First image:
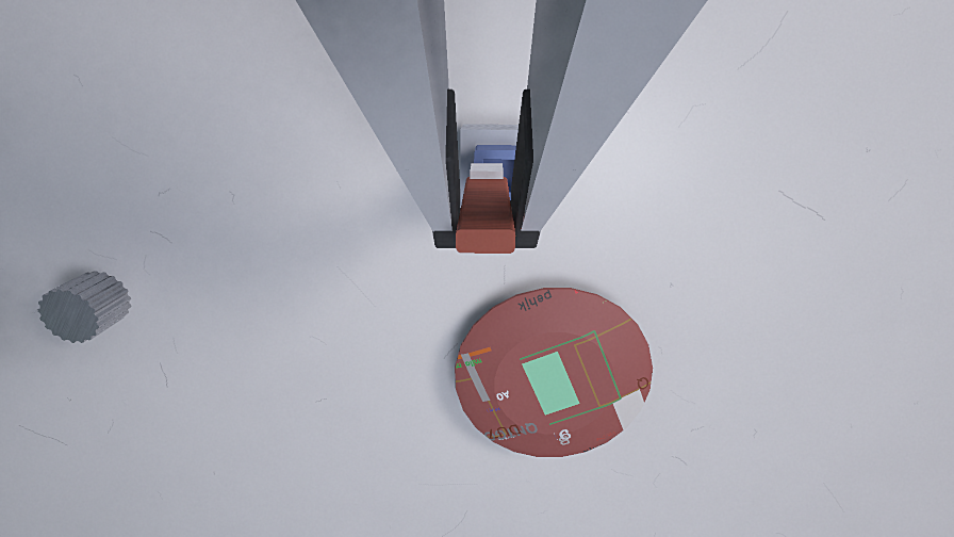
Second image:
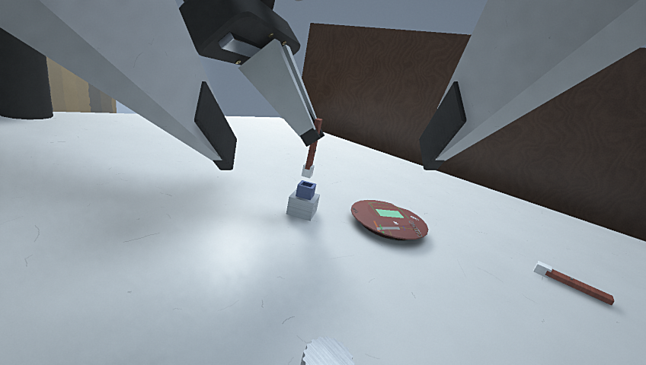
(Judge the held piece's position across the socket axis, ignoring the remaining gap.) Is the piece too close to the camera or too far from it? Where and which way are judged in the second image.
Too close
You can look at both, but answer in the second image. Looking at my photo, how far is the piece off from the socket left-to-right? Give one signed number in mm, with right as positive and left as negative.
-2 mm
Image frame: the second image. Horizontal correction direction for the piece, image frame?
right
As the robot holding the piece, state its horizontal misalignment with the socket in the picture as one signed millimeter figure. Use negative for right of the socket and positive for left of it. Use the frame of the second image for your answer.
+2 mm
